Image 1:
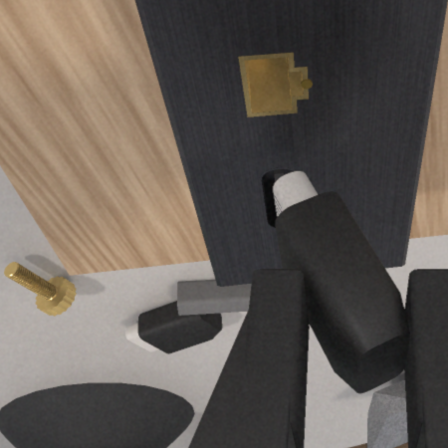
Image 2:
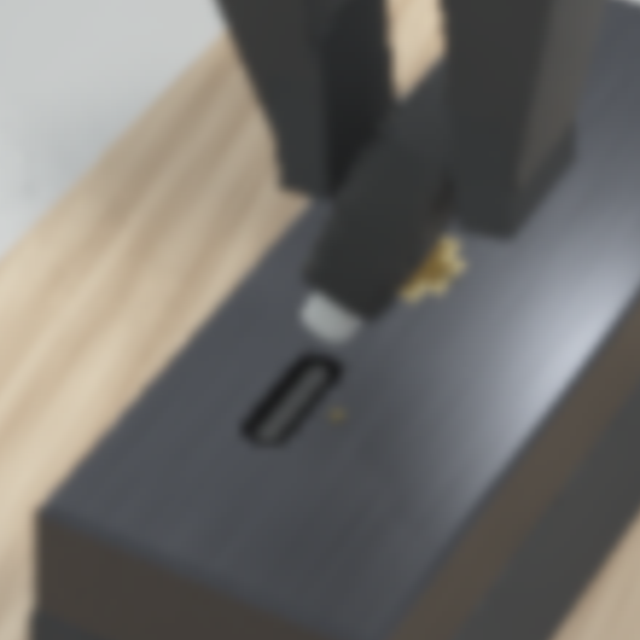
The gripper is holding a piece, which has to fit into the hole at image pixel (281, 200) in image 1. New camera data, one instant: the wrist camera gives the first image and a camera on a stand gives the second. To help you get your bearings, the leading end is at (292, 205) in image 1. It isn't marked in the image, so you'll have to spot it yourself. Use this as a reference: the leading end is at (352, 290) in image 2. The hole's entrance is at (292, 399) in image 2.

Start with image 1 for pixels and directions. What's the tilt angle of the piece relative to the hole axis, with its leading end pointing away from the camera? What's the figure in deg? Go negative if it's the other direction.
-0.6

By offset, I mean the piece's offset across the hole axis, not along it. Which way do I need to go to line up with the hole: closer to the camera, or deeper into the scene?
Deeper into the scene.

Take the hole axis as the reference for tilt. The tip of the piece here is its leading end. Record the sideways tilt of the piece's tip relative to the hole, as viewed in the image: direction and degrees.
Left, 19.0°

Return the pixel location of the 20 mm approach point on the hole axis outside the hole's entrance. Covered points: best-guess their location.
(289, 280)

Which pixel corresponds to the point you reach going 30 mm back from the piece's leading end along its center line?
(365, 334)

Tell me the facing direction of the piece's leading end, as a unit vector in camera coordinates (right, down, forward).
[-0.46, -0.73, 0.51]

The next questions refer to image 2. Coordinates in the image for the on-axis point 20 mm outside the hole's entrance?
(298, 280)

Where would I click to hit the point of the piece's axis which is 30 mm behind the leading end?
(431, 144)

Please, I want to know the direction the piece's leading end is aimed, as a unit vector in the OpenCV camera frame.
[-0.30, 0.68, 0.67]

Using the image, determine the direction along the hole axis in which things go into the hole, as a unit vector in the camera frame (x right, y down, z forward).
[-0.03, 0.82, 0.57]

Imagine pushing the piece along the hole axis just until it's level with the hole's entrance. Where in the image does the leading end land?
(348, 352)

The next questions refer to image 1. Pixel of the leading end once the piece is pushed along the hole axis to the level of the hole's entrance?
(287, 163)

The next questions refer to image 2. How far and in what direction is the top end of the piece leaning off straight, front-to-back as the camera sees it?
9.1° toward the camera

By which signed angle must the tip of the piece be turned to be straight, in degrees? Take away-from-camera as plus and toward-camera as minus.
-9.1°
